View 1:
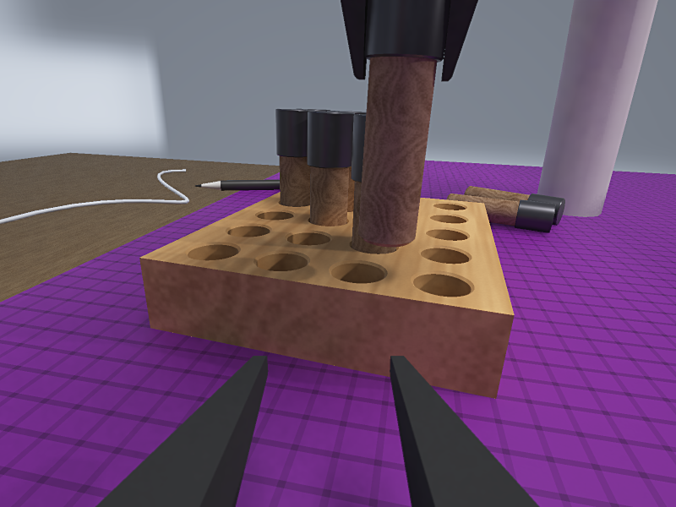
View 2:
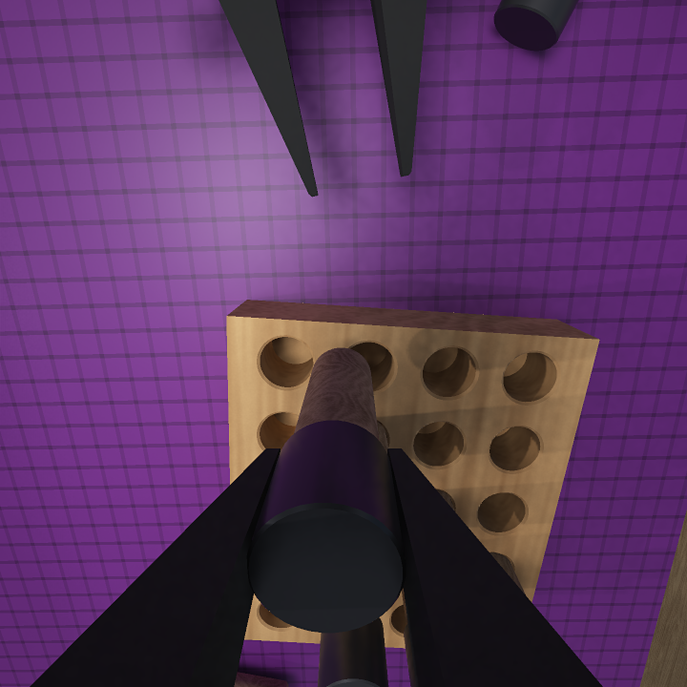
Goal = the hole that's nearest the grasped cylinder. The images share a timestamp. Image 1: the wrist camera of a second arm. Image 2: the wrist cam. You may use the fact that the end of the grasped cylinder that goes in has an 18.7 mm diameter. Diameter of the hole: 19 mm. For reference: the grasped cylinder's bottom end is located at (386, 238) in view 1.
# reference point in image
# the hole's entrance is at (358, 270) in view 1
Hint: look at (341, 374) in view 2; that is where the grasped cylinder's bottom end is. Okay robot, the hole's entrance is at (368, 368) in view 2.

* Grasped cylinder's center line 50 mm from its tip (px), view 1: (402, 72)
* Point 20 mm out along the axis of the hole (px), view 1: (361, 216)
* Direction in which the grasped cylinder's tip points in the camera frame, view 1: [-0.04, 0.93, 0.37]
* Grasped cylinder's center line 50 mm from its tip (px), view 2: (334, 461)
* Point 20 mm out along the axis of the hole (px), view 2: (371, 391)
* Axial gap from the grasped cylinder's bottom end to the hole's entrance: 14.1 mm
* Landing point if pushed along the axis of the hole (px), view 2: (342, 359)
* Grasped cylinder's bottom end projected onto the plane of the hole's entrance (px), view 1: (383, 277)
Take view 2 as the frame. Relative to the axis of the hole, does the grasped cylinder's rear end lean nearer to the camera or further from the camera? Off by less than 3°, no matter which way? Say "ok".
ok
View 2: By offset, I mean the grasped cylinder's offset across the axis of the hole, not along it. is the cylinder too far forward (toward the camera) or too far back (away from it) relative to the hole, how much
too far forward, 3.8 mm
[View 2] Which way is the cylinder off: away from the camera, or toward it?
toward
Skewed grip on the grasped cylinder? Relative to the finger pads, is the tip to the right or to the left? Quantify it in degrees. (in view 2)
Right, 0.9°
